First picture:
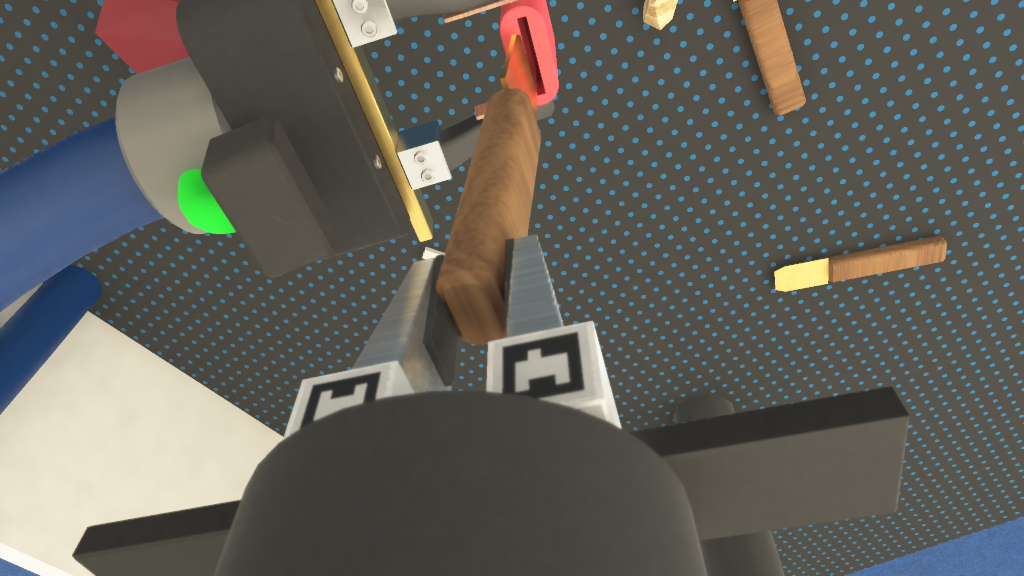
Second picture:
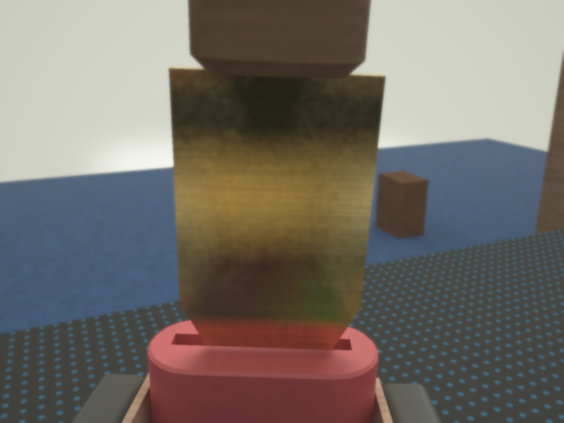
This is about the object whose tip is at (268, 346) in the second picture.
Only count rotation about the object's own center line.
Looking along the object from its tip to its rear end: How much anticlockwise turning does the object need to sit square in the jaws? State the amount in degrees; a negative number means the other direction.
1
